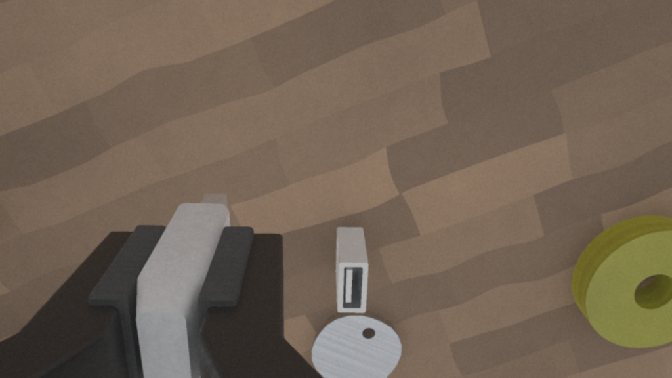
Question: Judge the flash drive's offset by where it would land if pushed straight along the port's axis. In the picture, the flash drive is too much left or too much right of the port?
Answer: Too much left
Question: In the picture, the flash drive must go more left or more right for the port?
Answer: More right
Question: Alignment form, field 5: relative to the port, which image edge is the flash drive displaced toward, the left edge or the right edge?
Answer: Left edge
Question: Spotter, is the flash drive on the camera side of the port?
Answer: Yes
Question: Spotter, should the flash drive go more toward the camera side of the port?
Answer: No
